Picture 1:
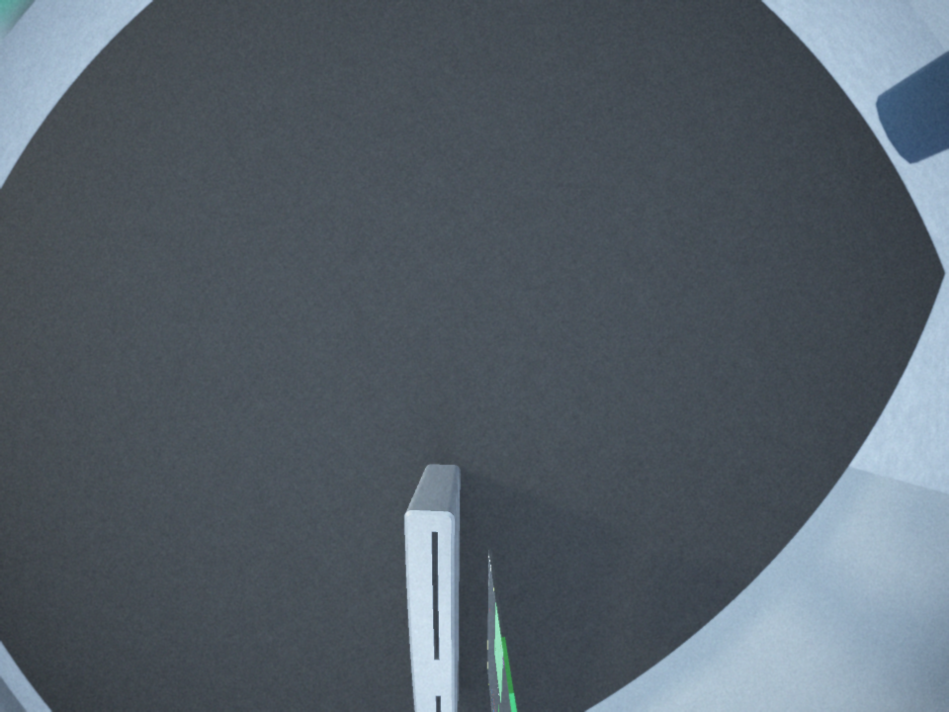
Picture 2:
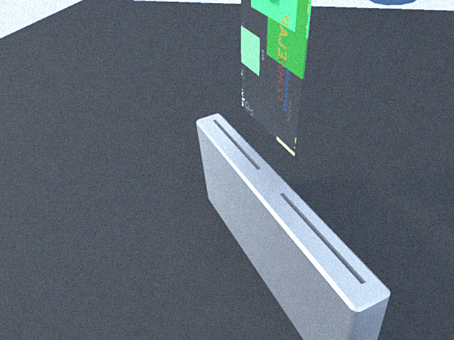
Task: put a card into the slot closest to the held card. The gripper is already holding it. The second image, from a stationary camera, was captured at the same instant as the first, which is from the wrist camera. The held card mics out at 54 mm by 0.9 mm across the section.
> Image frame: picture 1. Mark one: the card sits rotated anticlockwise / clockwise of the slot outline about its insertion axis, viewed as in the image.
anticlockwise

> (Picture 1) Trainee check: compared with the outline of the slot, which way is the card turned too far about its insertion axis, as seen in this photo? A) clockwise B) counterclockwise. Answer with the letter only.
B

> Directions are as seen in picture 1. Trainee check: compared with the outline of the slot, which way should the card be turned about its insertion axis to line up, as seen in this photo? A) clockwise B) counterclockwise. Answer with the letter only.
A

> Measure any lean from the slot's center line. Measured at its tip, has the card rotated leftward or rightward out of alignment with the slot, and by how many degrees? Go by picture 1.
Leftward, 2°

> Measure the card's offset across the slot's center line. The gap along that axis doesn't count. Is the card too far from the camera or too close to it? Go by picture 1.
Too far from the camera, by 2.3 mm.

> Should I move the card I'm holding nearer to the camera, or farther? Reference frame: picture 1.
I should move it nearer.

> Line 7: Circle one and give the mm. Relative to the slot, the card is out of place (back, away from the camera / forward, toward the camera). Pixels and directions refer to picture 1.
Back, away from the camera, 2.3 mm

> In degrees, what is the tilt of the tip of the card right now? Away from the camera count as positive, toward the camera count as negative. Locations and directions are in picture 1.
-4°

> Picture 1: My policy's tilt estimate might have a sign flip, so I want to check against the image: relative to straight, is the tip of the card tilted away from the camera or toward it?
The tip is tilted toward the camera.

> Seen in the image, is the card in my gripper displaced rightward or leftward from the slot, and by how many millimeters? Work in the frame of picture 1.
Rightward, 18.3 mm
